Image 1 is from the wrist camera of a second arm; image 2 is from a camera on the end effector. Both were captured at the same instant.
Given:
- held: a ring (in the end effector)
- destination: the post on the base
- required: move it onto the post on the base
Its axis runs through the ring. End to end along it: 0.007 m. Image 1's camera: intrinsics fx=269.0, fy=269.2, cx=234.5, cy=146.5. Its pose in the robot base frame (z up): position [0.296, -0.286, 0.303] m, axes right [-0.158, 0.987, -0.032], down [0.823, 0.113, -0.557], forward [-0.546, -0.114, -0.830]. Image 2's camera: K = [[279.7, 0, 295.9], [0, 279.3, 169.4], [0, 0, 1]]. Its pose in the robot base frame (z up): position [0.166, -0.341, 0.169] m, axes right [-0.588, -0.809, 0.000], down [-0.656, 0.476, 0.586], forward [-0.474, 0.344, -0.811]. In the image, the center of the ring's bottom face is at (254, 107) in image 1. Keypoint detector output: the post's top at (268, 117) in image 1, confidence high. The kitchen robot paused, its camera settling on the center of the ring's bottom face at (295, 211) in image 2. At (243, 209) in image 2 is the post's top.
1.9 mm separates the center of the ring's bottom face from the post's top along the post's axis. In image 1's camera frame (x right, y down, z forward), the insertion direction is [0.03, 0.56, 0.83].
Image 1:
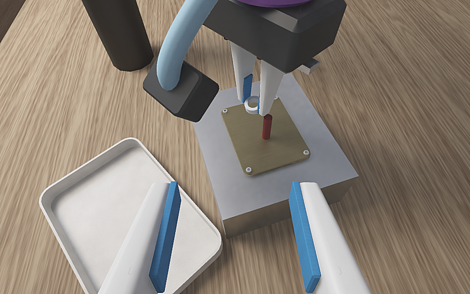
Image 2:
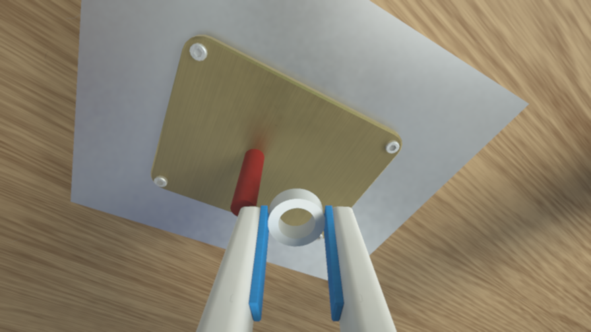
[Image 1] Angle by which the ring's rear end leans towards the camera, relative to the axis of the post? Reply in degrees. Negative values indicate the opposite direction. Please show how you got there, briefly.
Leading end at (254, 107)
10 mm back along its center line: (252, 100)
If it were straight, that would be at (254, 100)
The difference has a component of 0.9 px closer to the camera
At about 0.76 px/mm, that's 0.9 / 0.76 = 1.2 mm
Its rear end leans asin(1.2 / 10) = 7° that way, so its leading end points farther from the camera
Answer: 7
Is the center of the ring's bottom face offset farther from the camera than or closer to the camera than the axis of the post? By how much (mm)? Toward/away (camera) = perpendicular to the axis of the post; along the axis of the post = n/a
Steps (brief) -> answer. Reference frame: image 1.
Image 1: leading end at (254, 107), post at (268, 117)
Image 2: leading end at (295, 211), post at (243, 209)
Let g be the gap along the axis, d the offset away from image 1's camera, and s the offset to the right in image 1
s ≈ -14.2 mm
In image 1 it looks 8.9 mm out along the axis: 0.65 g + 0.76 d + 0.03 s = 8.9
In image 2 it looks 17.0 mm across the axis (right is positive): 0.81 d - 0.59 s = 17.0
Solving: g = 1.9 mm, d = 10.6 mm
Answer: Farther, 10.6 mm
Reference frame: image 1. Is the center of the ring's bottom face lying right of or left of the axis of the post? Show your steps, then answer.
Leading end at (254, 107), post at (268, 117)
Gap along the axis ≈ 1.9 mm
Pushed straight on, it lands at (254, 108)
Its miss has a component of 14.4 px left
Scale that way ≈ 1.01 px/mm
Offset = 14.4 / 1.01 = 14.3 mm
Answer: Left
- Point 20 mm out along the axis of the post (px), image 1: (269, 103)
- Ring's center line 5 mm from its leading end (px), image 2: (296, 220)
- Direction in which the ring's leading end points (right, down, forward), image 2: [-0.05, -0.42, 0.91]
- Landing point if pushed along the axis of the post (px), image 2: (295, 207)
